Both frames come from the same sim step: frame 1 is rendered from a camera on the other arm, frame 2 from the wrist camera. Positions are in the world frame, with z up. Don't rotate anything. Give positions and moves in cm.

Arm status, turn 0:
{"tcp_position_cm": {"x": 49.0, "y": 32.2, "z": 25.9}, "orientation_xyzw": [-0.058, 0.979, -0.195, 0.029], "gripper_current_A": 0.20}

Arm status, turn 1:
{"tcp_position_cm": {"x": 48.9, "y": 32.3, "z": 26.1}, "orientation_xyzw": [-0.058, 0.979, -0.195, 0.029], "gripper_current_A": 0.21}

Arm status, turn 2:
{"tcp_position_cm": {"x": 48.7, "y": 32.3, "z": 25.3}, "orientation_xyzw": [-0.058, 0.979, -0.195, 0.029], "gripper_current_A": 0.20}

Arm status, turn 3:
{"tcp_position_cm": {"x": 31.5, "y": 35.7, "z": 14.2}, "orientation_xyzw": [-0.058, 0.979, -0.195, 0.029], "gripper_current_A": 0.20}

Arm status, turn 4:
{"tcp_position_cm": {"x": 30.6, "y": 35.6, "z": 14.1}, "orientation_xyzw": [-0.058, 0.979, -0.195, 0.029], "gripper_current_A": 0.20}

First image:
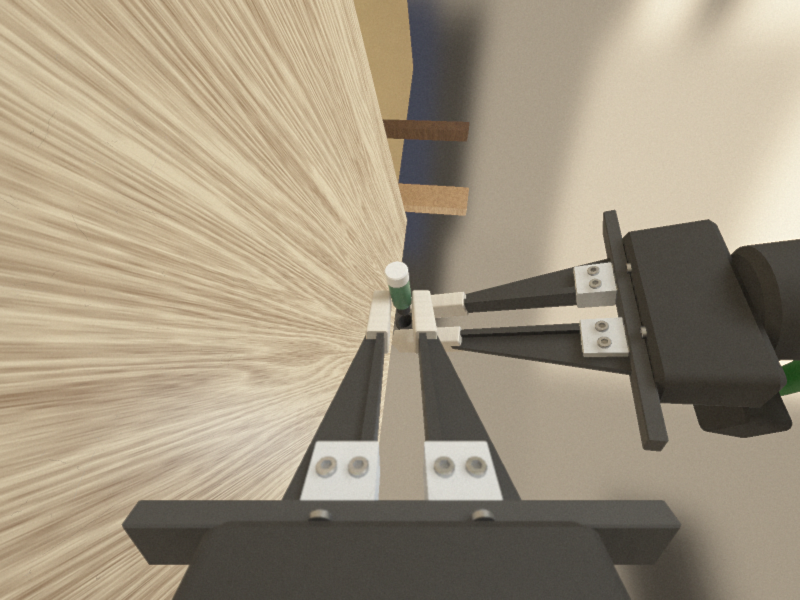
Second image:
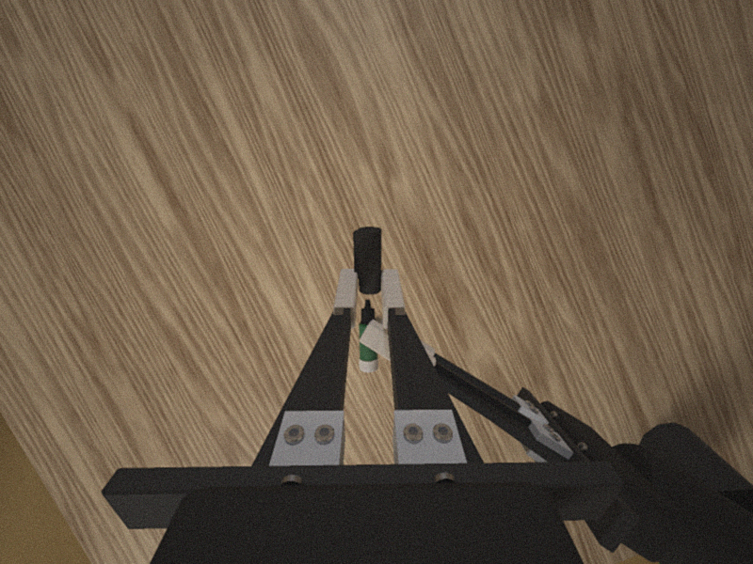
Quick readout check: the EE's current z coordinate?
14.1 cm

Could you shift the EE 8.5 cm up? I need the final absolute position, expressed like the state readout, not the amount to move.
{"x": 30.6, "y": 35.6, "z": 22.6}
